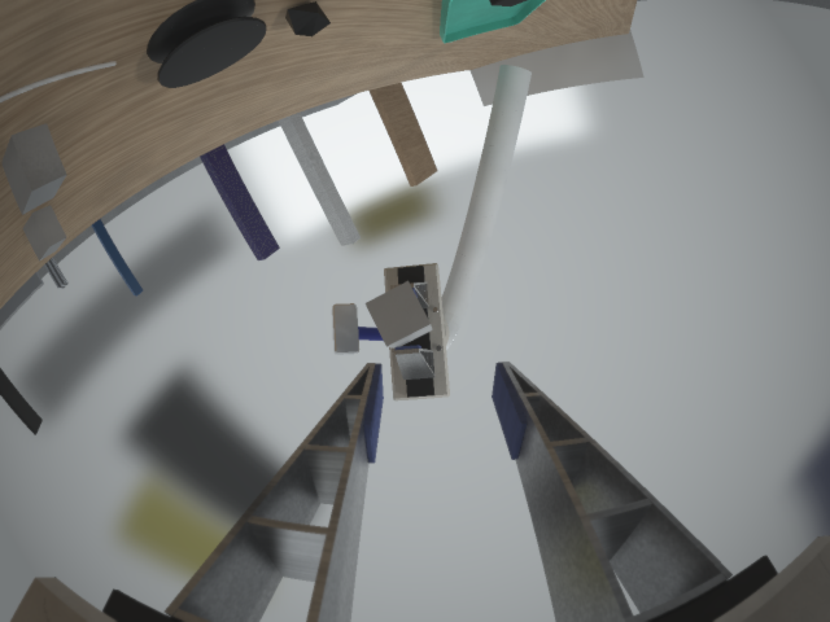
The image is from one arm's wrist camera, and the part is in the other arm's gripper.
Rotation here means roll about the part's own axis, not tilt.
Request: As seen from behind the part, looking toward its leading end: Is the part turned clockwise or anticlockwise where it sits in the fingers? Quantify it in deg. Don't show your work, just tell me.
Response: 22 deg clockwise

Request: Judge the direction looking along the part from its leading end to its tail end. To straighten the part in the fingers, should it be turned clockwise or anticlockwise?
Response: clockwise

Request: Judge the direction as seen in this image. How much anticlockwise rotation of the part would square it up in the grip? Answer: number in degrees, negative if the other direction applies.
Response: -22

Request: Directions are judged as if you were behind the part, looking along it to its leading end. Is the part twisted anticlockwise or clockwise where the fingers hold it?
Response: clockwise
